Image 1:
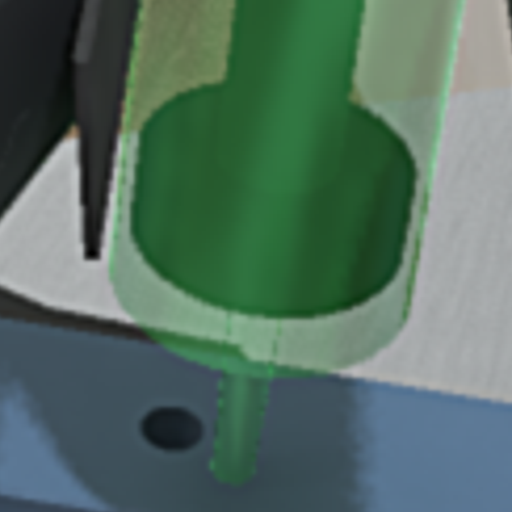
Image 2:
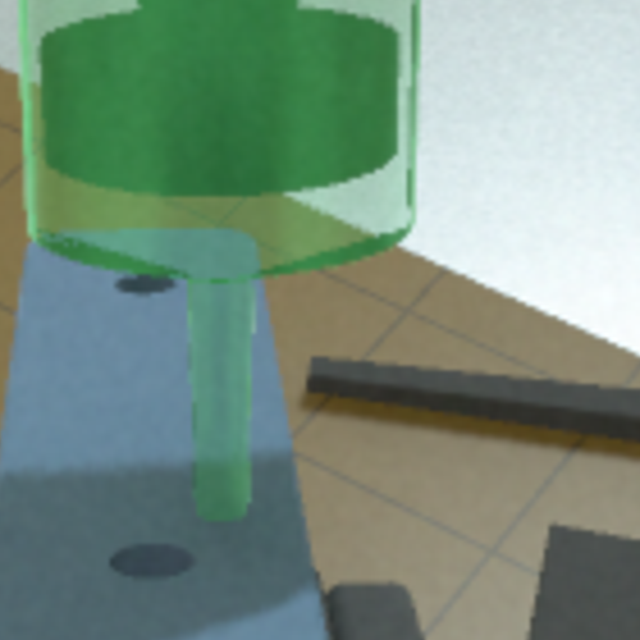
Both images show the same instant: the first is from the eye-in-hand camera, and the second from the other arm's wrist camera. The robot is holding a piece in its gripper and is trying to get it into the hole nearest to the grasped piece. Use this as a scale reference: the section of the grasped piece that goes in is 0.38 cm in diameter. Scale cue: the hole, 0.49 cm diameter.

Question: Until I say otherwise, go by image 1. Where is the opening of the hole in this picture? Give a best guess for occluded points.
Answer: (172, 428)
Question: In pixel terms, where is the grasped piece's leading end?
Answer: (232, 469)
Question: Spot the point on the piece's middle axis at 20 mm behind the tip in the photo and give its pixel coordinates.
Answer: (264, 245)
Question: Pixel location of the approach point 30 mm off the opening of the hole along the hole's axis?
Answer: (215, 90)
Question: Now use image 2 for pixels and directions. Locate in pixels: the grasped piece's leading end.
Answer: (221, 511)
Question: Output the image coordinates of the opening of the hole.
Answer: (152, 560)
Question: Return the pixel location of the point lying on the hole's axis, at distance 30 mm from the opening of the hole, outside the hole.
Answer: (141, 26)
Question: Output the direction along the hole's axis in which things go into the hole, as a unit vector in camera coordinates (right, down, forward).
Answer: [0.03, 0.91, 0.41]
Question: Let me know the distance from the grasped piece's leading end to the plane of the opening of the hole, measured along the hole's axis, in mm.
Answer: 0.8
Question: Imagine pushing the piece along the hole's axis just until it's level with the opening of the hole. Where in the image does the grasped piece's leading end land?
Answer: (221, 524)
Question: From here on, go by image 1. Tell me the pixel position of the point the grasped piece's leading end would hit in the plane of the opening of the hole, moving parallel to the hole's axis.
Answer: (231, 478)
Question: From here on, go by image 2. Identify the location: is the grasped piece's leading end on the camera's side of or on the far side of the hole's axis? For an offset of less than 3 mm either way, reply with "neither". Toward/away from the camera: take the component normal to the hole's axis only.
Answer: Far side
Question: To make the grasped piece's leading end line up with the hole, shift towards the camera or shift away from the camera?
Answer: Towards
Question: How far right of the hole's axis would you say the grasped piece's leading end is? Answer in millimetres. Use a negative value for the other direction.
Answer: 4.0
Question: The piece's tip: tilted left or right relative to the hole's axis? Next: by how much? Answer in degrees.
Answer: 0 degrees
